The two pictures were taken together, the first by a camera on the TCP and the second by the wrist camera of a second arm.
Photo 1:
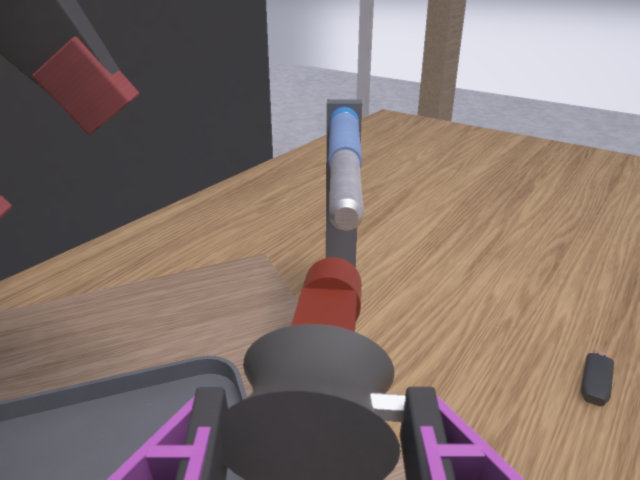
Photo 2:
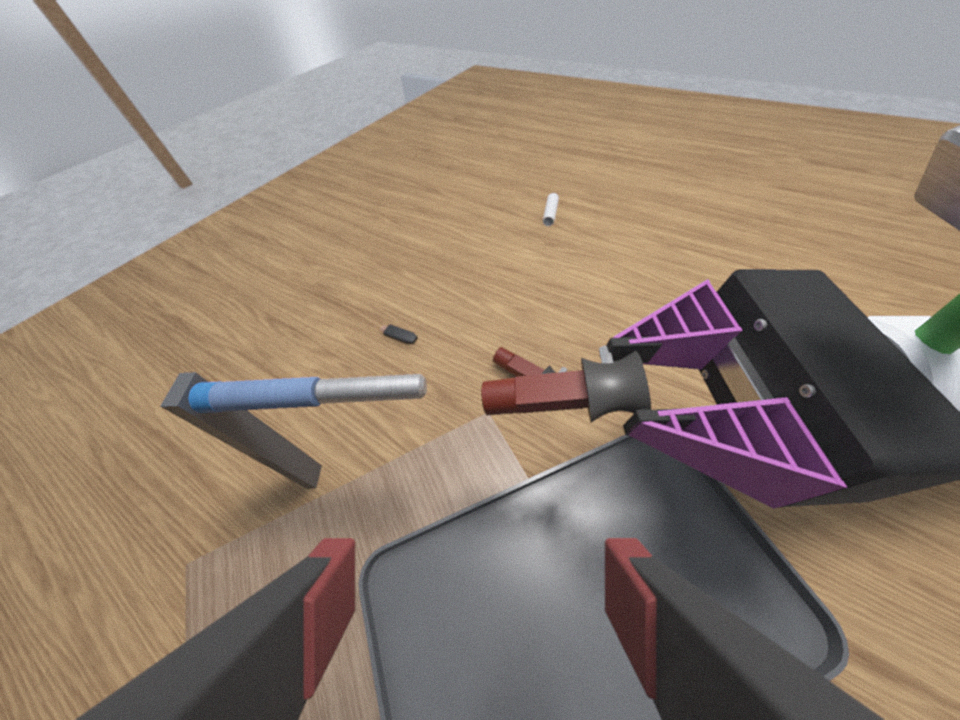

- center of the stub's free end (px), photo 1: [346, 217]
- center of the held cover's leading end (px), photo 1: [333, 283]
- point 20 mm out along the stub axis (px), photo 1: [347, 247]
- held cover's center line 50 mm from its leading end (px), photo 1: [316, 376]
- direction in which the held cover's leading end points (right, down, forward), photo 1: [0.09, -0.31, 0.95]
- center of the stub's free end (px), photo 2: [425, 386]
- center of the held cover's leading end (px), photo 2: [485, 398]
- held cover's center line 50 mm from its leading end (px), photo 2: [591, 388]
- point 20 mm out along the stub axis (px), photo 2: [466, 383]
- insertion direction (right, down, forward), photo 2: [-1.00, 0.05, 0.03]
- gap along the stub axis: 28.4 mm
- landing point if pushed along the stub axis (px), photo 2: [427, 401]
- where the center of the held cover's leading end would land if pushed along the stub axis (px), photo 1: [334, 237]
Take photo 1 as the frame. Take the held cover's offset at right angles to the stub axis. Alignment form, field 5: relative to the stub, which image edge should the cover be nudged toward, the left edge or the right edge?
Right edge
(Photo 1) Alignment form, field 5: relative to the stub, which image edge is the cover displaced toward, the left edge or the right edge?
Left edge
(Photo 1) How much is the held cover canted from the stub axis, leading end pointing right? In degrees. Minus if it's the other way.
3
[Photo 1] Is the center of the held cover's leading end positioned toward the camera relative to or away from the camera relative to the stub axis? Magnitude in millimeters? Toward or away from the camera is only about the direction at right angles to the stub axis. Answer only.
away, 7.7 mm
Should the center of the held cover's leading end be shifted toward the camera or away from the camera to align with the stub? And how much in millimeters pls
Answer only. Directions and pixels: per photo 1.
toward, 7.7 mm
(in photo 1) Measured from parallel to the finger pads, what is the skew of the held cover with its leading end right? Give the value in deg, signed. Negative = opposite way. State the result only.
6
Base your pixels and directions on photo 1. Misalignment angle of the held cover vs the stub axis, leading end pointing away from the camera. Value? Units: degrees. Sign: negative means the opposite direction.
11
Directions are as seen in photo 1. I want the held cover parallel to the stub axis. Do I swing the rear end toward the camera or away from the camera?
away
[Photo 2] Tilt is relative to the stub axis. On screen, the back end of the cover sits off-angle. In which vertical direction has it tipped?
Up
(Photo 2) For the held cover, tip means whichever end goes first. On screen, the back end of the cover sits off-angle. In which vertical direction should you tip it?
Down
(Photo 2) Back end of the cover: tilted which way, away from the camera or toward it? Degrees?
Toward the camera, 11°
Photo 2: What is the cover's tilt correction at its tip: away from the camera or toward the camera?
The tip needs 11° toward the camera.
